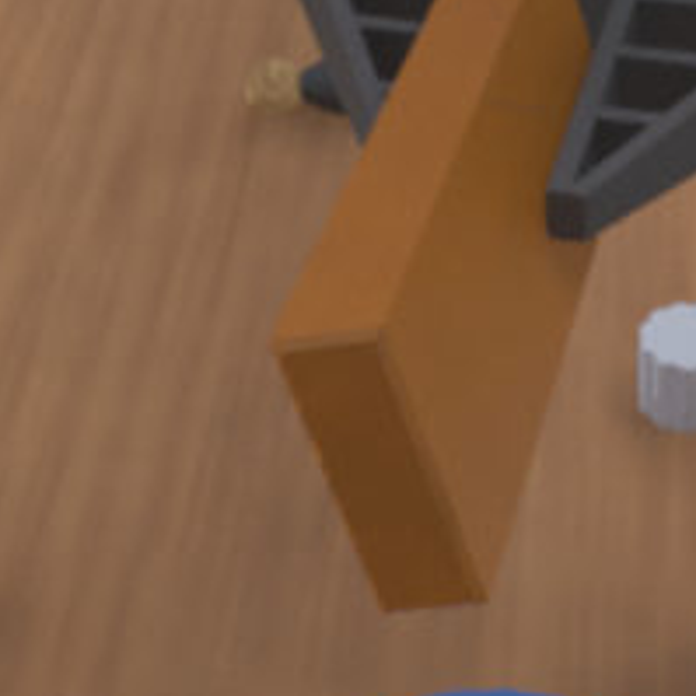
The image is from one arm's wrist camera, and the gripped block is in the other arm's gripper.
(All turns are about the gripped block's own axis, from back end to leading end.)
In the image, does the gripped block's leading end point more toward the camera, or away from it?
toward
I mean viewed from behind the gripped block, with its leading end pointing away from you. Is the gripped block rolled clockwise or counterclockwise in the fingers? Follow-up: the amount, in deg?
clockwise, 17°
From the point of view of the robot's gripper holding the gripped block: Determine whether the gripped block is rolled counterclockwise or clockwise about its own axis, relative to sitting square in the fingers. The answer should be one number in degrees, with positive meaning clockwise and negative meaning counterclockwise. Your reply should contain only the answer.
17
